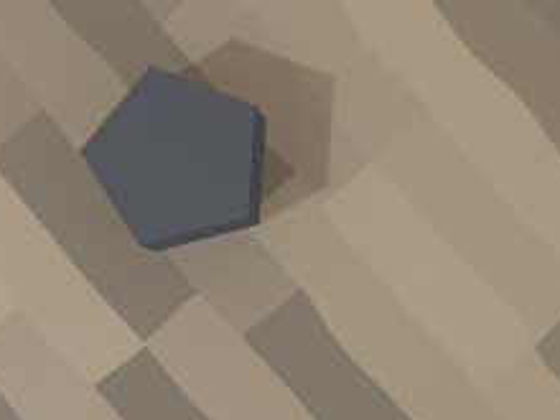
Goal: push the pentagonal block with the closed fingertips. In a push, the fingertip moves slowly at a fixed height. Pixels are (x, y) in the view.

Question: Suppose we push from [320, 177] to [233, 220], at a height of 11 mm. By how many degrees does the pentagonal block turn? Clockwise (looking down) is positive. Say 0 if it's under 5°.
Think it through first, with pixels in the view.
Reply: In the view, it goes mostly left.
The center of mass is at [182, 162].
The push's line passes below the center of mass.
Pushing left, below the center of mass, turns it clockwise.
Answer: 30
